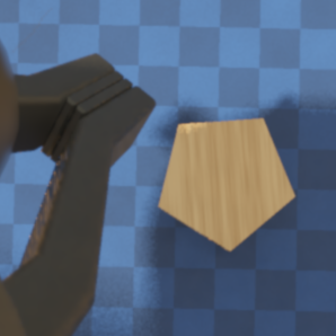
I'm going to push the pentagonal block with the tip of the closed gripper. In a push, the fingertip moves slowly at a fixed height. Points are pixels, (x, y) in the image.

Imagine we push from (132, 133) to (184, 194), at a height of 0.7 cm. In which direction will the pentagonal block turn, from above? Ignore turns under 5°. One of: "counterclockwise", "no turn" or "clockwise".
counterclockwise
